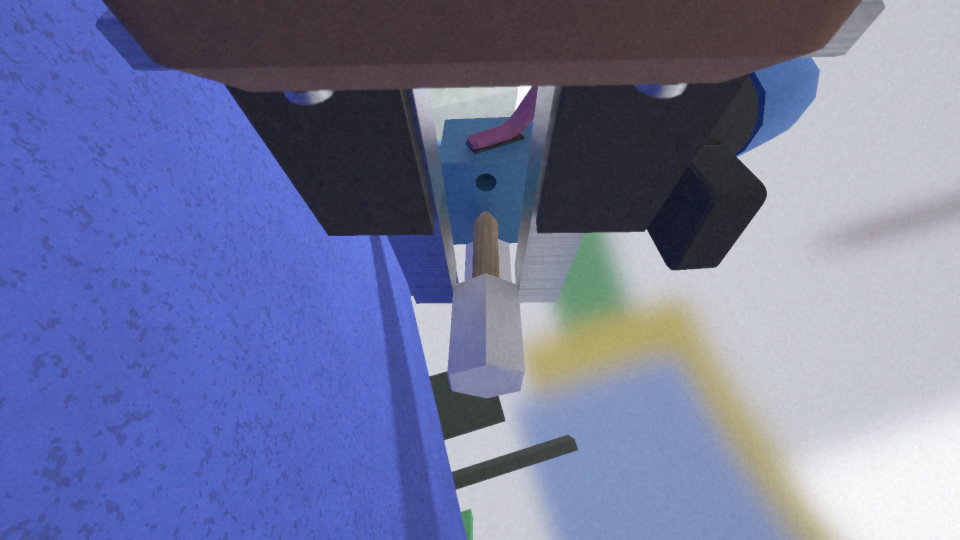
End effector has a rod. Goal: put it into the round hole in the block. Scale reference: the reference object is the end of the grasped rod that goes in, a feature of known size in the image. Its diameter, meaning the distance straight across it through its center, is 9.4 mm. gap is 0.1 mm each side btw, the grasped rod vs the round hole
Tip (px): (485, 215)
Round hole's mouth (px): (485, 182)
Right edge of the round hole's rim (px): (496, 182)
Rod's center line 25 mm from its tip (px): (485, 261)
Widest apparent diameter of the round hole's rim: 21 px
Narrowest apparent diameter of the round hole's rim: 18 px
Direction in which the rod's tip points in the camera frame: [0.01, -0.76, 0.65]
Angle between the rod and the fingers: 79°
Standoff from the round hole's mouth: 24.9 mm
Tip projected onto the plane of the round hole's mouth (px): (485, 178)
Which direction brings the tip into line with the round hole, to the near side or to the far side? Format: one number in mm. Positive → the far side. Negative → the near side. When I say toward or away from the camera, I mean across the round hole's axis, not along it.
2.1
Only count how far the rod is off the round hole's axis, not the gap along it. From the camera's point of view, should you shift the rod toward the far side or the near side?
The far side
